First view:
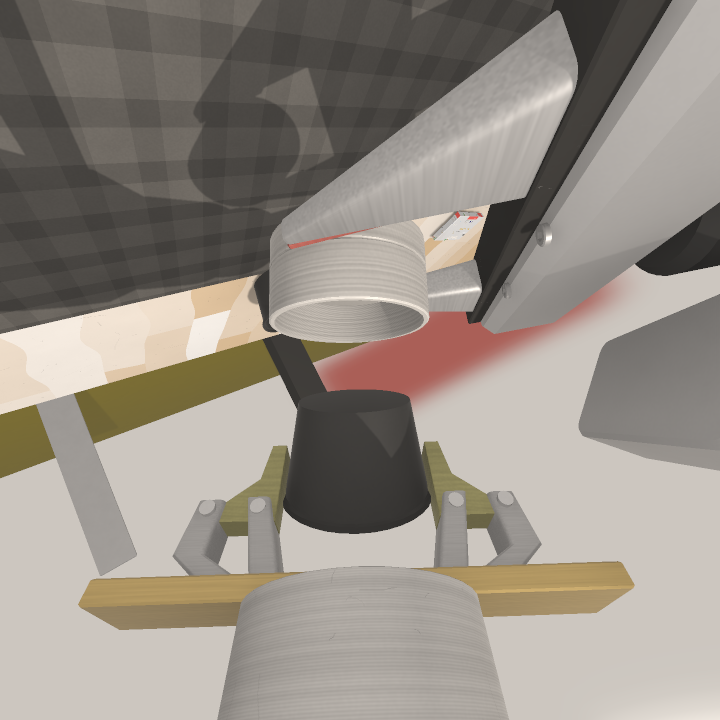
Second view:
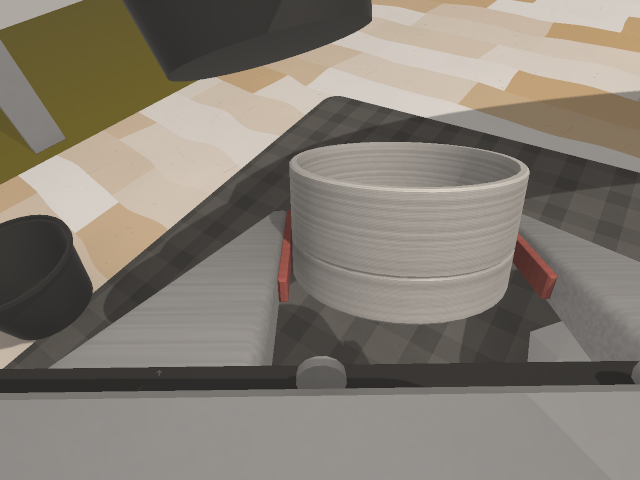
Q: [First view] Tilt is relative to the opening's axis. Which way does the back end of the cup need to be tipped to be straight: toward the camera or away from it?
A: The back end needs to be tipped toward the camera.

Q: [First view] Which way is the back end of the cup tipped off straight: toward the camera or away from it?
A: The back end is tipped away from the camera.

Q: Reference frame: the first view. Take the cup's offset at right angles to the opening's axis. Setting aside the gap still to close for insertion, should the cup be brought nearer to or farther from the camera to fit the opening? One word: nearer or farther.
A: nearer

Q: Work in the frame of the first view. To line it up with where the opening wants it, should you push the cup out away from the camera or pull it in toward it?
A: Pull in

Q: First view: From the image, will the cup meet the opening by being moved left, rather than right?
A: Yes

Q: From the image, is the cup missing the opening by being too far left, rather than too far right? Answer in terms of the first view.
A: No

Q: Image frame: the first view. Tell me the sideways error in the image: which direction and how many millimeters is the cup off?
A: Right, 0.9 mm
